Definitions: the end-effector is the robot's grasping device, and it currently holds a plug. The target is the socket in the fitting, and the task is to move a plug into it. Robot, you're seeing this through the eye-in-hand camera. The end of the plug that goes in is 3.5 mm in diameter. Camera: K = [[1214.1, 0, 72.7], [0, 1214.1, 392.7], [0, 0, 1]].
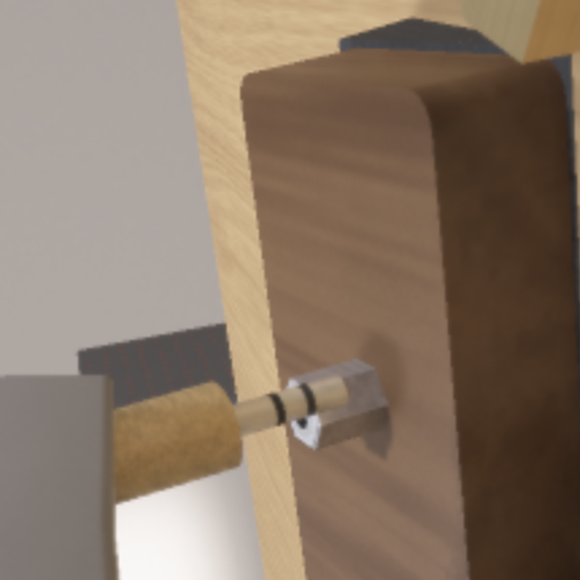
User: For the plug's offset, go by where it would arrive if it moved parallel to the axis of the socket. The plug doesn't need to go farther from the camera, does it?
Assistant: Yes, it does.
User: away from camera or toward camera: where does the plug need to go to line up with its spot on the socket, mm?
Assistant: away from camera, 26 mm
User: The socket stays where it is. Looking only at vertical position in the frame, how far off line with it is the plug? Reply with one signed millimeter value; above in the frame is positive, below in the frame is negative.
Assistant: +1 mm
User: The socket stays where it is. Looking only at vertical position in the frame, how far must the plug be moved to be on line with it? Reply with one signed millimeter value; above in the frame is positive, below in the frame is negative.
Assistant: -1 mm
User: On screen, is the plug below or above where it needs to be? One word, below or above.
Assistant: above
